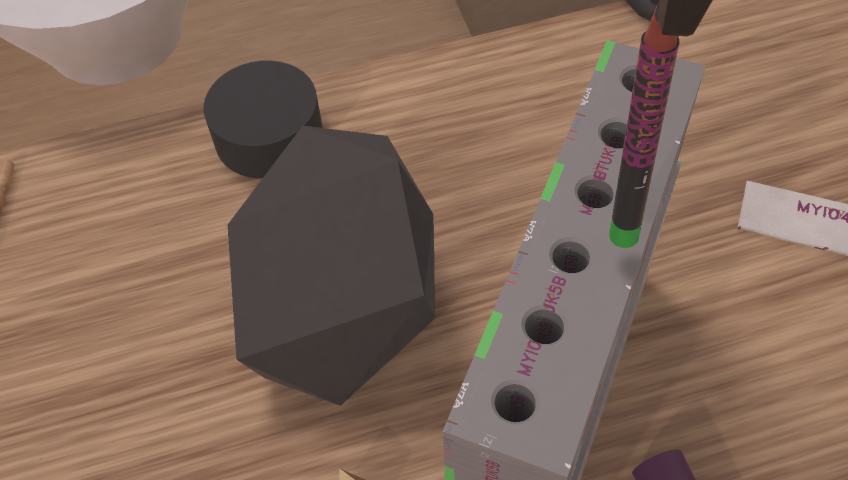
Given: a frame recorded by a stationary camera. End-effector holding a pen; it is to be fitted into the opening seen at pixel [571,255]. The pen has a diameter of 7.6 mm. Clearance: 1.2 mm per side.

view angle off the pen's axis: 36°

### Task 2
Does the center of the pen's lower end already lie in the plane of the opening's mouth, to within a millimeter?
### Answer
no
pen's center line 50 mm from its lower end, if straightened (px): (655, 109)
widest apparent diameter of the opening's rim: 38 px
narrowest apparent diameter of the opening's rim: 31 px

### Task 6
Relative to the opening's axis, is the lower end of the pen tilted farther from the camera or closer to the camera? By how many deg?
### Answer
closer, 1°

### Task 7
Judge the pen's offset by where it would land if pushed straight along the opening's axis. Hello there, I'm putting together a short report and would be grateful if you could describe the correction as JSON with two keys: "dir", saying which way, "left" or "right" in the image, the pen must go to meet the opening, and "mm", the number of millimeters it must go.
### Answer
{"dir": "left", "mm": 12}

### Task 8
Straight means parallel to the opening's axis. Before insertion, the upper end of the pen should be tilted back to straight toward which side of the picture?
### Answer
Right

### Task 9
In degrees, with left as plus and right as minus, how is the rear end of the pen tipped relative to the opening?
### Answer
+2°
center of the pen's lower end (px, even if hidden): (623, 238)
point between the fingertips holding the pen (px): (666, 11)
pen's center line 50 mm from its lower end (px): (648, 104)
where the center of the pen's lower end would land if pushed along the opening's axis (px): (619, 254)
